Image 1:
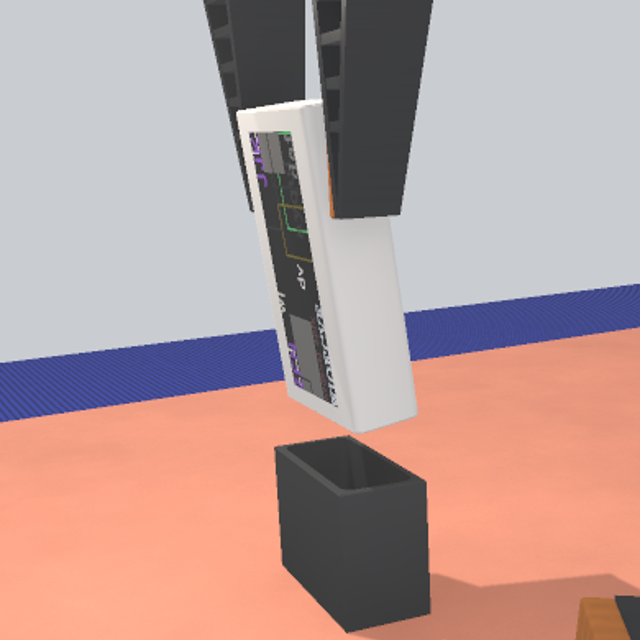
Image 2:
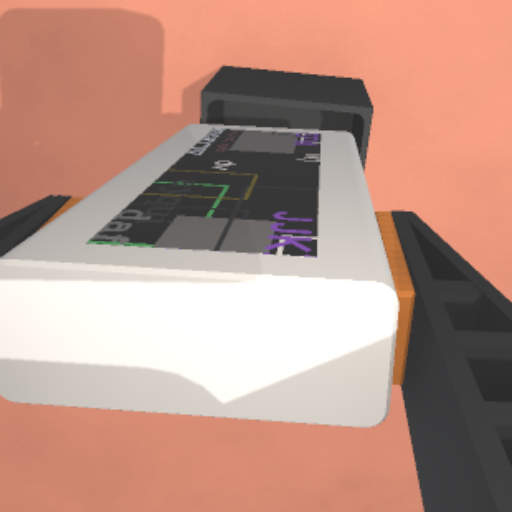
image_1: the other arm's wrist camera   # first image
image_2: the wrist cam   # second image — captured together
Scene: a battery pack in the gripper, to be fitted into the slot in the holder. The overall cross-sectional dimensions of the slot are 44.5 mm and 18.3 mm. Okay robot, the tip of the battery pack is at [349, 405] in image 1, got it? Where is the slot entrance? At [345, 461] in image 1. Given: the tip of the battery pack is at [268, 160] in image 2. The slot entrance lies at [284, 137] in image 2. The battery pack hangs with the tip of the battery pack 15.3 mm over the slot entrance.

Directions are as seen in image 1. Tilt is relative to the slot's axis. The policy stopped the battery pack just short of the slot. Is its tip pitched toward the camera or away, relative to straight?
Its tip is pitched away from the camera.
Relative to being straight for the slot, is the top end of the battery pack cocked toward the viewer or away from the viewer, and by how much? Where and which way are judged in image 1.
Toward the viewer, 5°
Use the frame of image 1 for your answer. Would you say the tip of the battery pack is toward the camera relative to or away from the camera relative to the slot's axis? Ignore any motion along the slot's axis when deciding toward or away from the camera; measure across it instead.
Toward
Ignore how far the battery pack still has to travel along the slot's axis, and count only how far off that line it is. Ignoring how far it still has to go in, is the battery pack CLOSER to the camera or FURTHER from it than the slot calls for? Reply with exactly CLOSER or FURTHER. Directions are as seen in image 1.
CLOSER
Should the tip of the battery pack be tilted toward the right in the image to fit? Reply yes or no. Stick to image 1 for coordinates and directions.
no
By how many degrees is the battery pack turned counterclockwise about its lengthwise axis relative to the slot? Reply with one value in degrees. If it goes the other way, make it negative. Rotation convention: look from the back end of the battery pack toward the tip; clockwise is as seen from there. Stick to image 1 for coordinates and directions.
3
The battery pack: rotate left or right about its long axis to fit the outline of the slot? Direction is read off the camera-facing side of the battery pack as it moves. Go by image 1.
Left
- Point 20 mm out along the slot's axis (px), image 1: [341, 385]
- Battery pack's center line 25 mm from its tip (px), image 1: [333, 308]
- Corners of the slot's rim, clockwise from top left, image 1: [283, 446], [346, 437], [415, 479], [344, 491]
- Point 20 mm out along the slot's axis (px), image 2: [279, 165]
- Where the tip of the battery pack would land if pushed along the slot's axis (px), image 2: [273, 138]
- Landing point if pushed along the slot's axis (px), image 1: [352, 464]
